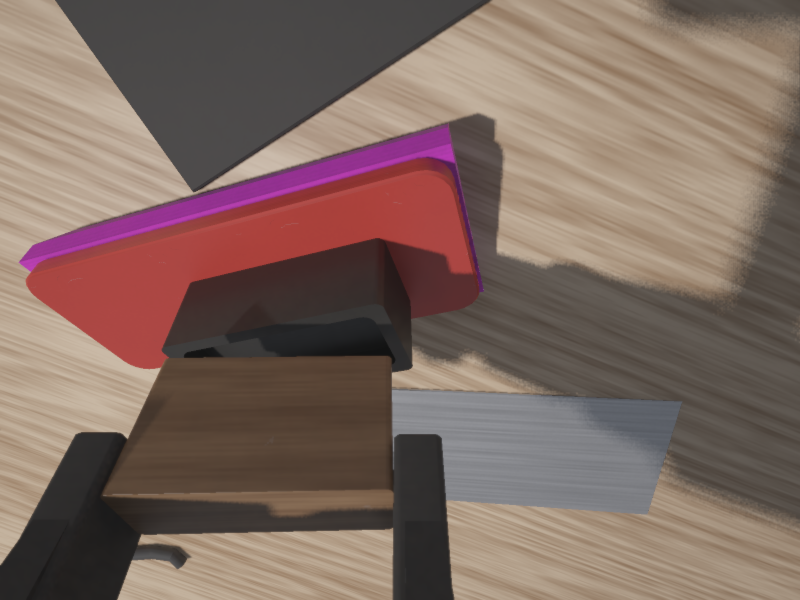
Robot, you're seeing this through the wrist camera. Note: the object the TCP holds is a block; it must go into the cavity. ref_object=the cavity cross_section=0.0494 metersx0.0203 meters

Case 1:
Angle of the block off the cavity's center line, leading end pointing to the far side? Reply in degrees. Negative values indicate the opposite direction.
5

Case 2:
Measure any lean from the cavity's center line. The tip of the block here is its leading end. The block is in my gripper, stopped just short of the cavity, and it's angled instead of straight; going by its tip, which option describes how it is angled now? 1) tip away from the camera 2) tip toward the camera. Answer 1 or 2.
1

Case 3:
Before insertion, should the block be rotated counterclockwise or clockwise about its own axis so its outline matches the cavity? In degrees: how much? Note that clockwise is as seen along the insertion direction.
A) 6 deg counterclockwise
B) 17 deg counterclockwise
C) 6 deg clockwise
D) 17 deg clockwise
B

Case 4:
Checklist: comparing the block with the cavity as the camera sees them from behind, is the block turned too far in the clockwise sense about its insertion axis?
Yes
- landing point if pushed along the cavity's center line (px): (292, 339)
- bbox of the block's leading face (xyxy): [162, 355, 391, 405]
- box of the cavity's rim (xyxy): [178, 315, 398, 394]

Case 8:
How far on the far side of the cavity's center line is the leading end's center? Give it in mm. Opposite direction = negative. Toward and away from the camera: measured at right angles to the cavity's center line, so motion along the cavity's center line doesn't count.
-8

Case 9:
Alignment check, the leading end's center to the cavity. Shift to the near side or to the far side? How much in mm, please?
8 mm to the far side
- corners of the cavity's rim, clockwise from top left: (178, 353), (371, 315), (398, 364), (226, 394)
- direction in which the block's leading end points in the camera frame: [-0.03, -0.68, 0.73]
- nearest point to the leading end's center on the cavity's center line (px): (282, 400)
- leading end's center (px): (284, 382)
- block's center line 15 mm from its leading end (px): (271, 446)
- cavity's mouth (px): (290, 359)
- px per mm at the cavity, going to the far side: 2.2
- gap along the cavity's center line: 11 mm
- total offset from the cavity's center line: 8 mm
